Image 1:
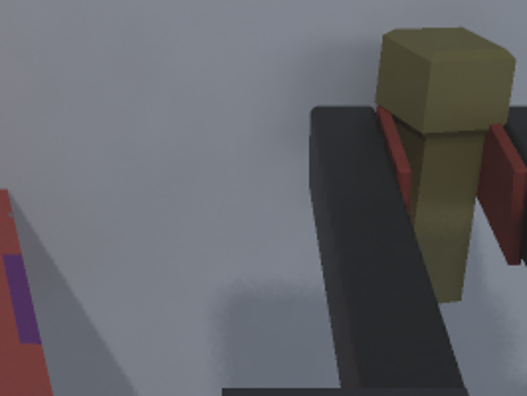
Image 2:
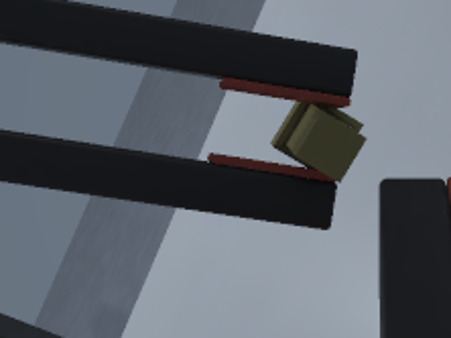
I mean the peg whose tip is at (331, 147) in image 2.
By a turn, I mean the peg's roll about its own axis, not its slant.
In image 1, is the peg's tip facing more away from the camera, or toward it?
away

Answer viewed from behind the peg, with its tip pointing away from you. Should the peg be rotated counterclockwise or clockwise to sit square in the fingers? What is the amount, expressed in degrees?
clockwise, 22°

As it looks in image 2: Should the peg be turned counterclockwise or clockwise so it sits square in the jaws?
counterclockwise

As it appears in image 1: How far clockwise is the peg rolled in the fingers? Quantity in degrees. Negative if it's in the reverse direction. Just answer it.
-22
